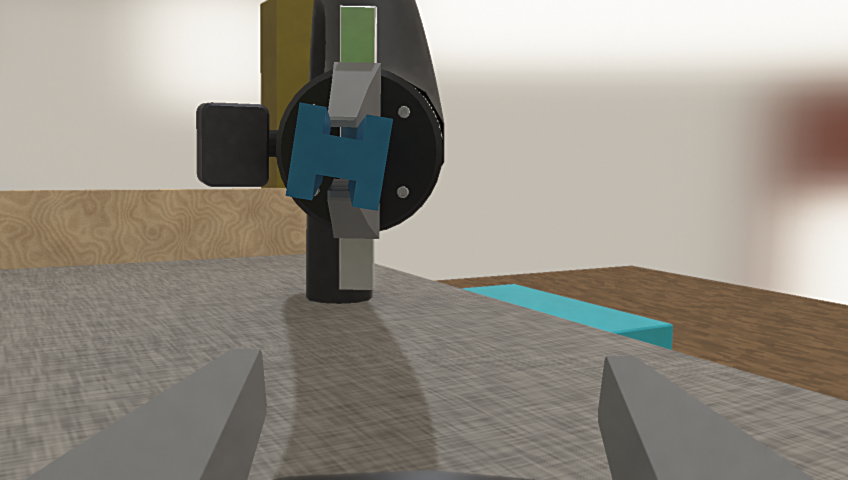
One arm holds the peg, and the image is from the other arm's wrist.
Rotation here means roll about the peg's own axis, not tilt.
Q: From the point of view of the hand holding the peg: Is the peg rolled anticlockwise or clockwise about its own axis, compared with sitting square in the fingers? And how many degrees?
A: Anticlockwise, 9 deg

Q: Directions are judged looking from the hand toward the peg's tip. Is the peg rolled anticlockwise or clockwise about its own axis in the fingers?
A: Anticlockwise

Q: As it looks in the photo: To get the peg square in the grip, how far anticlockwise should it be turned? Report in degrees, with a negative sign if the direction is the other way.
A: 9
